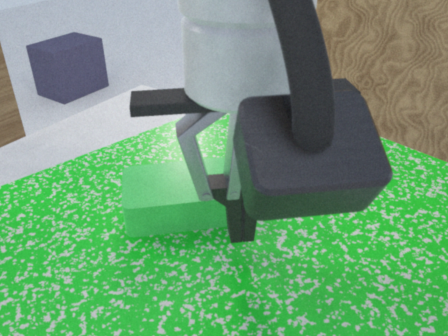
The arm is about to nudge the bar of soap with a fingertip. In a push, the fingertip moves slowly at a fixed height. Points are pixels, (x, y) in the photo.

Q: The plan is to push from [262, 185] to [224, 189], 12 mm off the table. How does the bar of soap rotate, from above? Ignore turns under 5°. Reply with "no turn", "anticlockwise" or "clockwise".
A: no turn
